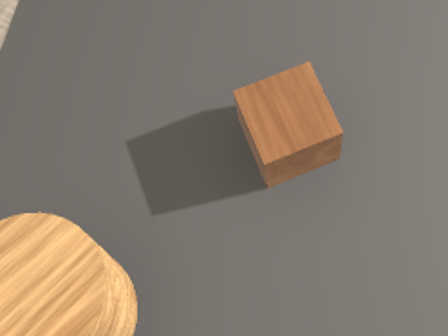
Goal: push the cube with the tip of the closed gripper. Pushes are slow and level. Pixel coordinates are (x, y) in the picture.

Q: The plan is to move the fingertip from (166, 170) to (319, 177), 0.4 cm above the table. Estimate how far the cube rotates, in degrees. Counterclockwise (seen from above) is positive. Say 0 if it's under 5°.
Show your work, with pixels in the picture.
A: In the picture, it goes mostly right.
The center of mass is at (288, 126). Projected to the push's height, it's at (288, 136).
The push's line passes below the center of mass.
Pushing right, below the center of mass, turns it counterclockwise.
Answer: 45
